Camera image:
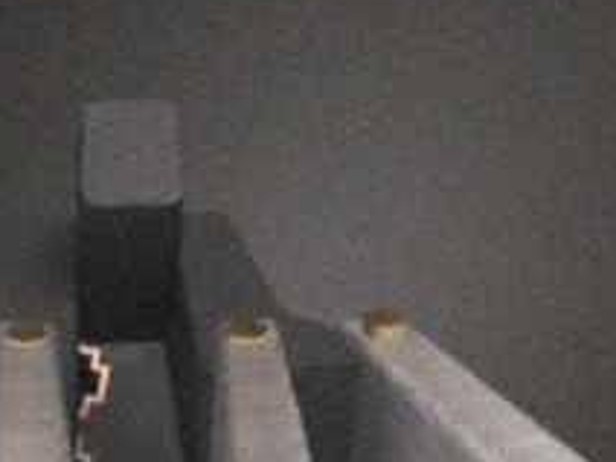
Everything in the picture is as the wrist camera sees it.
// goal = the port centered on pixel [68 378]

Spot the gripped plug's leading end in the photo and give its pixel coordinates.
x=120, y=334
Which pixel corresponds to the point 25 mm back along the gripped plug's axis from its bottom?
x=124, y=260
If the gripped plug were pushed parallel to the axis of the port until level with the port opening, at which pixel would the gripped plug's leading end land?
x=118, y=374
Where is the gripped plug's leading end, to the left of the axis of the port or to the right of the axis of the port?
right
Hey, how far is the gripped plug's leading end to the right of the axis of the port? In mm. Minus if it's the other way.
9.0
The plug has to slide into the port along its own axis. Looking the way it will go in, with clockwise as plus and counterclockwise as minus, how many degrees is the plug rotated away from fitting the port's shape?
-10°
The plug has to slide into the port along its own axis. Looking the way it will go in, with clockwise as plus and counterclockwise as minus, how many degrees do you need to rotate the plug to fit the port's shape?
+10°
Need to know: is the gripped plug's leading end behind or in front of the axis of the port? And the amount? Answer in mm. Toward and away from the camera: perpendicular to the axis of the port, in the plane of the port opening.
0.9 mm behind
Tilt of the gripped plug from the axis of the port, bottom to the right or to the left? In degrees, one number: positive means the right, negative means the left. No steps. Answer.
0
